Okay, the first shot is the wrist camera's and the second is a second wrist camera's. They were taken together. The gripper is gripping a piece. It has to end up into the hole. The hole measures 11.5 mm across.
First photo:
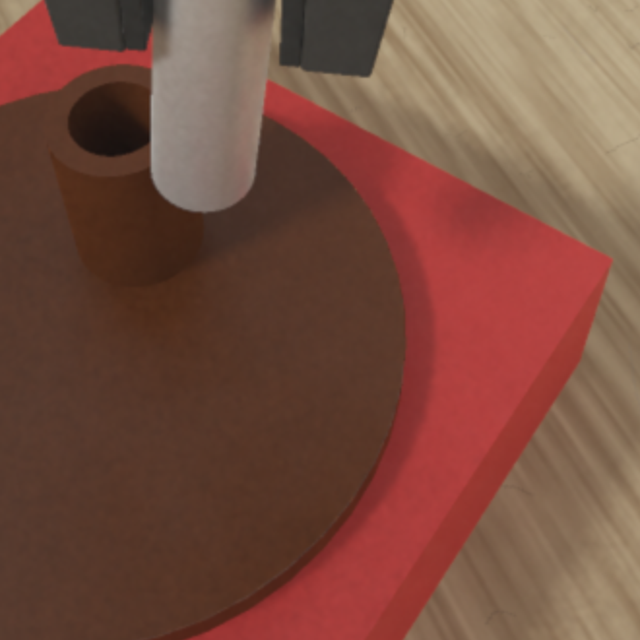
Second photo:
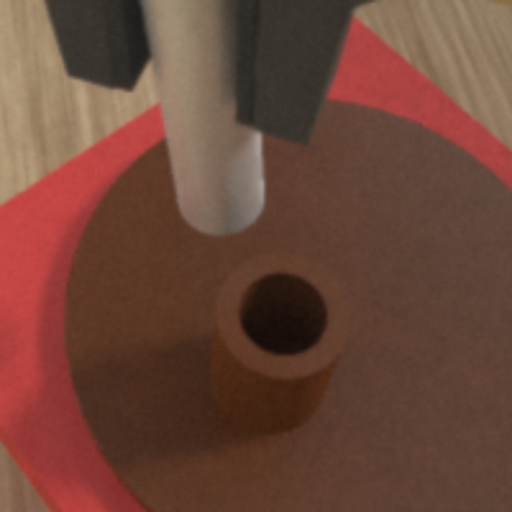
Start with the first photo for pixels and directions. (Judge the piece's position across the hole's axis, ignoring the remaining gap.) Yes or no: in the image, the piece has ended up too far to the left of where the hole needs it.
No

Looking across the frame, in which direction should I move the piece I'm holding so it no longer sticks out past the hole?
To the left.

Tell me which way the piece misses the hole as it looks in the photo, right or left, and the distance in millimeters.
Right, 8.7 millimeters

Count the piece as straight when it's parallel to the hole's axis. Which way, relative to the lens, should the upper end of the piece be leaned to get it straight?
Away from the lens

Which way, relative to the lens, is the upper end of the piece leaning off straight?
Toward the lens

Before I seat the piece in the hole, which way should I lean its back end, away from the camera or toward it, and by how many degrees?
Away from the camera, by 3.3 degrees.

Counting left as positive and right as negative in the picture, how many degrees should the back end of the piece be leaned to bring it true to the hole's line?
6.3°

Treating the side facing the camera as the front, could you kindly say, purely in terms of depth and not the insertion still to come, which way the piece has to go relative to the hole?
Toward the back

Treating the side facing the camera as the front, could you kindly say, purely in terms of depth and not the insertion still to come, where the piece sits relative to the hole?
In front of it
